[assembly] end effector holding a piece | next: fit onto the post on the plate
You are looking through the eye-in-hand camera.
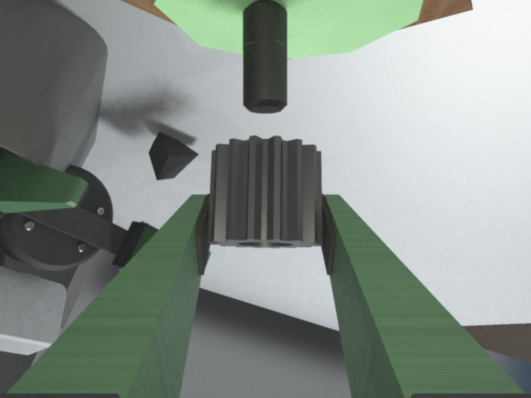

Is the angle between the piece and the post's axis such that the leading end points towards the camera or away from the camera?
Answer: Away
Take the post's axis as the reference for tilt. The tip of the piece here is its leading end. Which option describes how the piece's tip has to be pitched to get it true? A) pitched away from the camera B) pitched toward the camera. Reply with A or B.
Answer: B
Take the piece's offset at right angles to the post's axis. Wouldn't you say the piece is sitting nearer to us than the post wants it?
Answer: Yes
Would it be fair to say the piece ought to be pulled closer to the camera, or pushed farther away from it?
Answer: pushed
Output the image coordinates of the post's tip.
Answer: (265, 110)
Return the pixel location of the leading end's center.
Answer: (266, 154)
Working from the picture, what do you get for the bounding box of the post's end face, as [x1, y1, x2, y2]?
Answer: [248, 106, 281, 113]
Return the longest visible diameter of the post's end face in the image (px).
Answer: 34
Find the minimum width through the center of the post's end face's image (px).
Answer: 8
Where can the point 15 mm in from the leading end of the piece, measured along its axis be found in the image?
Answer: (265, 210)
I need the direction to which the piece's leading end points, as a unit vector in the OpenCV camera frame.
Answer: [0.02, -0.98, 0.20]
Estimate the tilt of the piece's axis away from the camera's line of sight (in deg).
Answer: 72
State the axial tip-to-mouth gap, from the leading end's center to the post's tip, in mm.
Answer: 13.4
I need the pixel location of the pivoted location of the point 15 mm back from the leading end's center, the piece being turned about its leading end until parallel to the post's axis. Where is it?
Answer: (266, 211)
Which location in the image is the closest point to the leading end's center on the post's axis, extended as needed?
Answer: (265, 157)
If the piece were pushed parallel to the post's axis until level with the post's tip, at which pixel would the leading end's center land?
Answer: (266, 104)
